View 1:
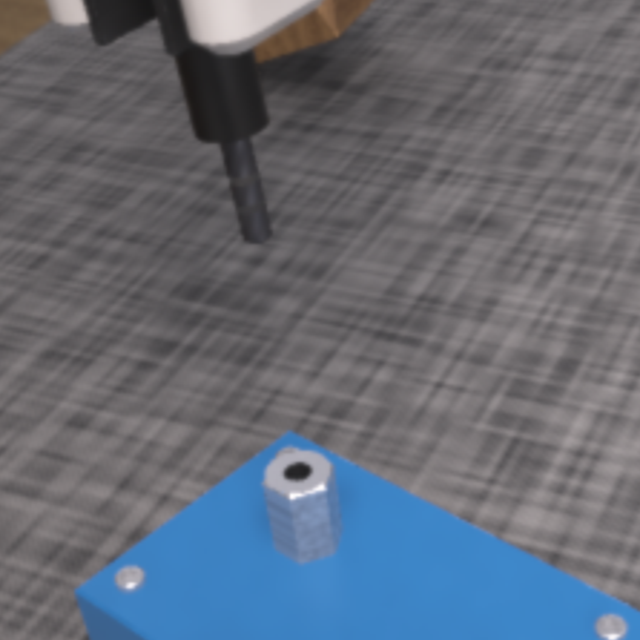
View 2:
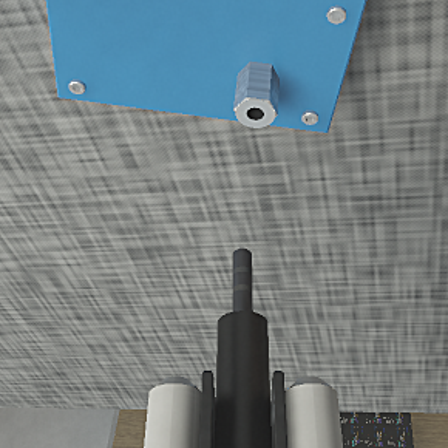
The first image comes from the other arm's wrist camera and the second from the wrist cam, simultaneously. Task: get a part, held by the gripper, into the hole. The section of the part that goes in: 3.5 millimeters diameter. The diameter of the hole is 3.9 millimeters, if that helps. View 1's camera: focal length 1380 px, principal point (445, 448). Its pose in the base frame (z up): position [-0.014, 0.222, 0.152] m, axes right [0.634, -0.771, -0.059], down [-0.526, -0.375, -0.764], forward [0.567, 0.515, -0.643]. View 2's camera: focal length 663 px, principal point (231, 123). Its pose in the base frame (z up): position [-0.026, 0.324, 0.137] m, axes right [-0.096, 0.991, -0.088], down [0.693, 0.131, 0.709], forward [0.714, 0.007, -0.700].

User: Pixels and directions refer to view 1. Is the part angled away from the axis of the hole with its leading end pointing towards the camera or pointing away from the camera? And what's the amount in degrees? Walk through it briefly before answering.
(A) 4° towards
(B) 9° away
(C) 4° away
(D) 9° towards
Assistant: If it were straight, the part would be seen about 59° from end-on
It's seen about 63° from end-on
Its rear end leans 63 - 59 = 4° away from the camera, so its leading end points towards the camera
Answer: A
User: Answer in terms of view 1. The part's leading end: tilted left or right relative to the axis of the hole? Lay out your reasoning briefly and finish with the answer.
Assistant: Leading end at (258, 239)
20 mm back along its center line: (219, 74)
If it were straight, that would be at (231, 76)
The difference has a component of 11.5 px left
At about 9.48 px/mm, that's 11.5 / 9.48 = 1.2 mm
Its rear end leans asin(1.2 / 20) = 3° that way, so its leading end points right
Answer: right
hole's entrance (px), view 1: (297, 472)
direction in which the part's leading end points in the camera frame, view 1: [0.13, 0.79, 0.61]
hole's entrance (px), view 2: (255, 113)
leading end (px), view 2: (242, 251)
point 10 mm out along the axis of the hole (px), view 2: (252, 147)
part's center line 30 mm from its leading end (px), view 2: (243, 422)
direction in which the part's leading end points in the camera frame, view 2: [0.01, -0.71, 0.70]
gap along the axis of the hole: 35.7 mm
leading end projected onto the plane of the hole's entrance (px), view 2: (254, 113)
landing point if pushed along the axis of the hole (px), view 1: (298, 472)
